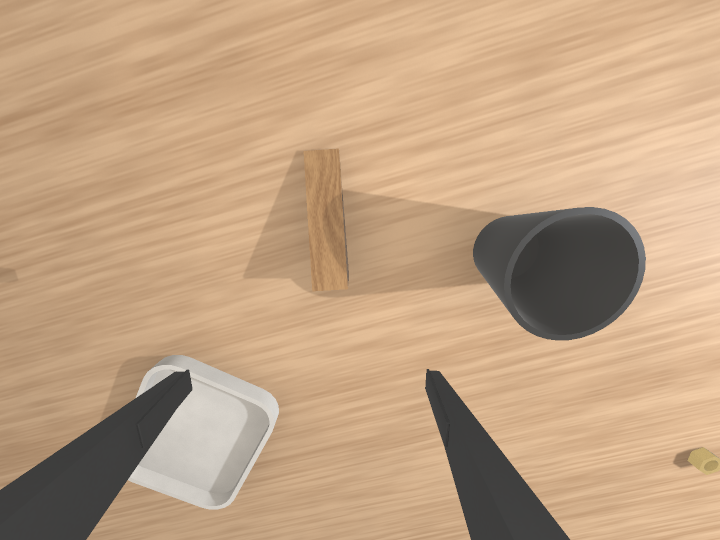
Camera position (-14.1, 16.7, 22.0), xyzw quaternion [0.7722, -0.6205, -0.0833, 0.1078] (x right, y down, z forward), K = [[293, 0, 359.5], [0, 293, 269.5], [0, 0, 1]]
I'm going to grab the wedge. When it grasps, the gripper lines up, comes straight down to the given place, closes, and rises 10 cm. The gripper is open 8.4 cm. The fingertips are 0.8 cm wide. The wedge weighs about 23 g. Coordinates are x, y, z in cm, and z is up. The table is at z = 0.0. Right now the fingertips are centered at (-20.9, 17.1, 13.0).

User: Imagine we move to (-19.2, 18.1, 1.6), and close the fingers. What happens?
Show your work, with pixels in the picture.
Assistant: Open fingertips: (265, 256) and (383, 256)
Their height above the table: 1.6 cm
Way in: clear.
The fingers overlap it by 1.0 cm from their tips.
Width at the pads: 2.4 cm
Once gripped, the pads press on it head-on.
Weight: about 23 g
Center of mass: (328, 236), 1.3 cm horizontally from the middle of where it's gripped
The pads can hold that.
Answer: It's held firmly, and lifts cleanly.

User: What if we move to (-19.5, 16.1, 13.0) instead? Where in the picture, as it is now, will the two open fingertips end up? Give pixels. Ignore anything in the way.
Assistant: (223, 348) and (465, 348)

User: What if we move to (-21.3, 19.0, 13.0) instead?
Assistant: (135, 376) and (371, 376)

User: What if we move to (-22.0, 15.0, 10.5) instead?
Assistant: (266, 373) and (451, 372)

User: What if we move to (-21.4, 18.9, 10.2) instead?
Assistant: (182, 342) and (369, 342)
